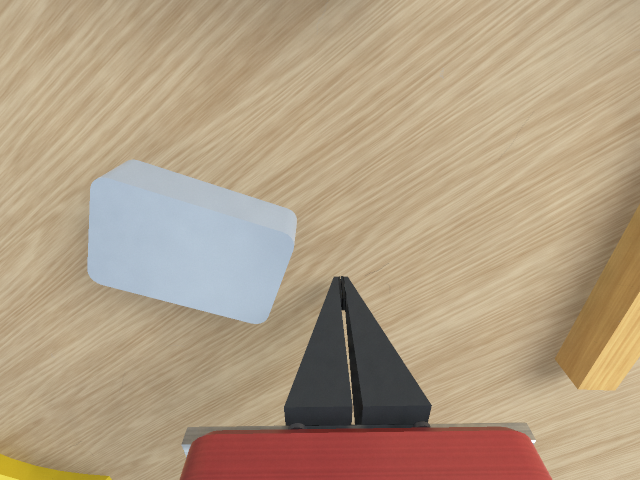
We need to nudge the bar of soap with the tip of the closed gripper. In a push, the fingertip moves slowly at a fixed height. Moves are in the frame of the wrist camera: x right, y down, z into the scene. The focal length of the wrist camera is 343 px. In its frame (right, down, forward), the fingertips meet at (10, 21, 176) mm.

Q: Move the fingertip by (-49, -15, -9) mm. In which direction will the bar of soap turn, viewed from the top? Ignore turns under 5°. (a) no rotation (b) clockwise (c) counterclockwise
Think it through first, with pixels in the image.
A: The push goes from (340, 281) to (241, 253).
In the image, it goes mostly left.
The center of mass is at (197, 245). Projected to the push's height, it's at (200, 240).
The push's line passes through the center of mass.
Pushing left, through the center of mass, slides it with almost no turn.
Answer: a
